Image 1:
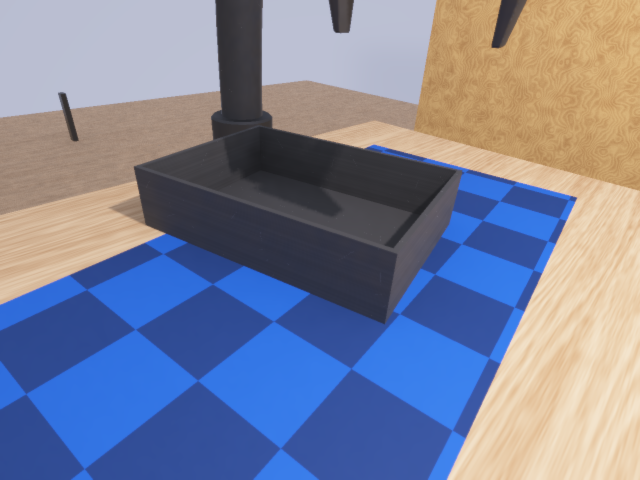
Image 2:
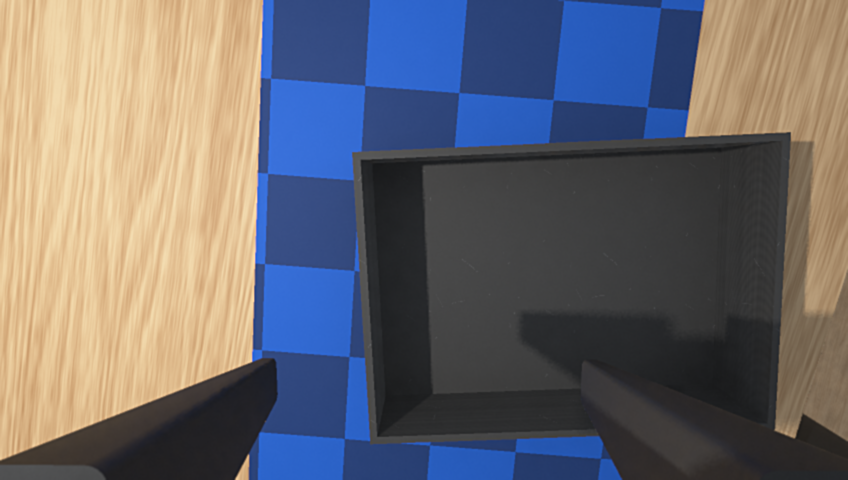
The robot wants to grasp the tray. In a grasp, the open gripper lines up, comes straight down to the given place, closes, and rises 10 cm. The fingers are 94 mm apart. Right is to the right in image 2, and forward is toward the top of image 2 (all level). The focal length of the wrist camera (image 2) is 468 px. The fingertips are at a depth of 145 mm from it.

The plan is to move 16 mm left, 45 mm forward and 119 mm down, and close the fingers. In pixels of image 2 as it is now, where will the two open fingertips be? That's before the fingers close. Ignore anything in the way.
(314, 210) and (485, 210)

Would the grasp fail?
No
